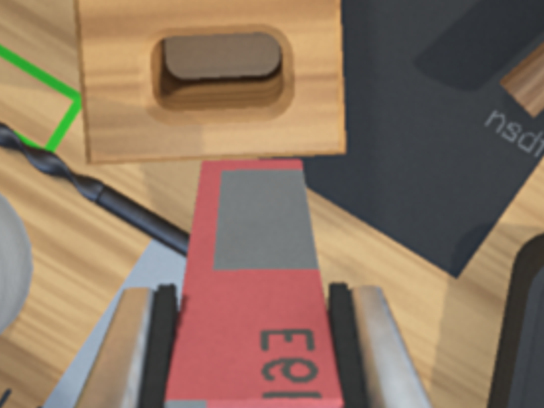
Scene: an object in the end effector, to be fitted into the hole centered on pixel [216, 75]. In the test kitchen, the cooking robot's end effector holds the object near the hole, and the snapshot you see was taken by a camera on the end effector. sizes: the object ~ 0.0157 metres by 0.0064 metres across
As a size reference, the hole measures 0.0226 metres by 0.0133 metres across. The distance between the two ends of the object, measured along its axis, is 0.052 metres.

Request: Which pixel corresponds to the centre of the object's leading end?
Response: [251, 178]

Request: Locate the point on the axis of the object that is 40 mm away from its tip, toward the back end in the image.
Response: [253, 345]

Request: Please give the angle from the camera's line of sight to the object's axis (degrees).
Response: 24°

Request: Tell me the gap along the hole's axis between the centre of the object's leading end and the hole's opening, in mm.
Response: 10 mm

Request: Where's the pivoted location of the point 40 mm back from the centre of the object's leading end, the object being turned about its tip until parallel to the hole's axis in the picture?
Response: [249, 343]

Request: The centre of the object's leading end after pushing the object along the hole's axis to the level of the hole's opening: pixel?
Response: [251, 153]

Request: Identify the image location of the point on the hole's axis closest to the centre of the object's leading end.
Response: [213, 93]

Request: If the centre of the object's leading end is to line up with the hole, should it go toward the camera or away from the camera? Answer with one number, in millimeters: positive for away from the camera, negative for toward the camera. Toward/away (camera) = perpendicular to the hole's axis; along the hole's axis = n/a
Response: -13

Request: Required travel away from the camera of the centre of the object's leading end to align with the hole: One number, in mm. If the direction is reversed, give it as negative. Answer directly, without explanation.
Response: -13

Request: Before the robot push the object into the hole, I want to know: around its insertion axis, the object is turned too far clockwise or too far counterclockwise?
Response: Too far clockwise

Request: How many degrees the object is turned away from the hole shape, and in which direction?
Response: 3° clockwise

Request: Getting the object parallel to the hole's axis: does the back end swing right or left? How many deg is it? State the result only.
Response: left, 1°
